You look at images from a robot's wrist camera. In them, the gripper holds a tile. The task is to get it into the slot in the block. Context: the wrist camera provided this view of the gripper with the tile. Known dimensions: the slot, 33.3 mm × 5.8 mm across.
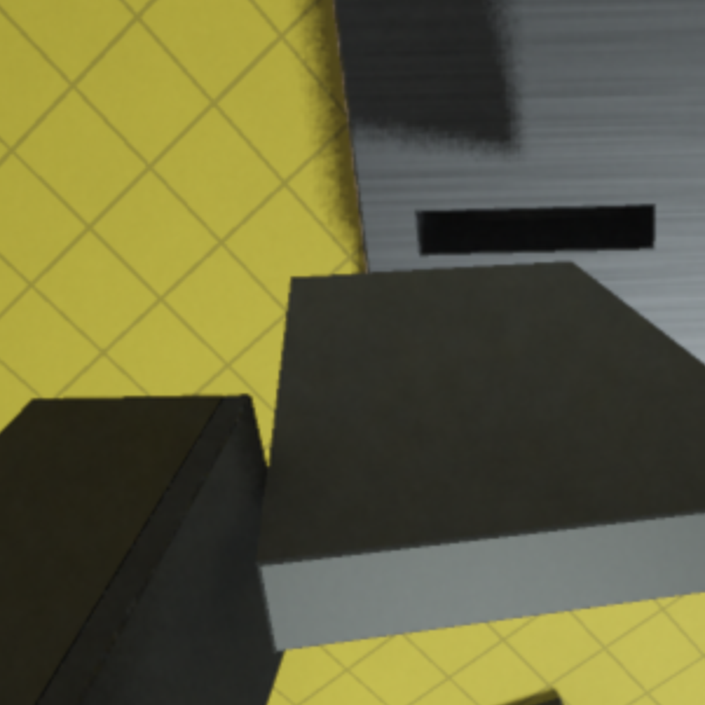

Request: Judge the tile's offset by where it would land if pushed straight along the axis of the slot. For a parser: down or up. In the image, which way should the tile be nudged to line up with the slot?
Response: up
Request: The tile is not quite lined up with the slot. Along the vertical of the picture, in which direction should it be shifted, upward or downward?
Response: Upward
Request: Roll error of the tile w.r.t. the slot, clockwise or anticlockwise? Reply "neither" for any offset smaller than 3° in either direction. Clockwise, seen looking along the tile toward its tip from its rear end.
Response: neither
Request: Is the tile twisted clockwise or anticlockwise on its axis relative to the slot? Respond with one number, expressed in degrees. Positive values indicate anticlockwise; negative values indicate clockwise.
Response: -1
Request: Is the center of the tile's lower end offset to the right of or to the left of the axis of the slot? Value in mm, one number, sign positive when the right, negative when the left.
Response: -11.6
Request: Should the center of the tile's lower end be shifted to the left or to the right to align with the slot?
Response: right
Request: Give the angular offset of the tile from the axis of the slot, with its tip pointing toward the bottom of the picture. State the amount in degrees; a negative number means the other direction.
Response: 1
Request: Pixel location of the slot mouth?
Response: (536, 230)
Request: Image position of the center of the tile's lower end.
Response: (437, 290)
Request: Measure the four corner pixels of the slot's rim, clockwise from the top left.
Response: (416, 211), (654, 205), (653, 247), (420, 254)
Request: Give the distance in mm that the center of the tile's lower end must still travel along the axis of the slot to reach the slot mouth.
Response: Can't tell exactly from nearly end-on: roughly 13 to 28 mm. A look from the side would settle it.
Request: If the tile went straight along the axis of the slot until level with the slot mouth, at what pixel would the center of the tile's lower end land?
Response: (455, 249)
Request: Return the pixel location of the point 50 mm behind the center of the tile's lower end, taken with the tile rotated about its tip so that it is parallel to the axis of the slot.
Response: (367, 452)
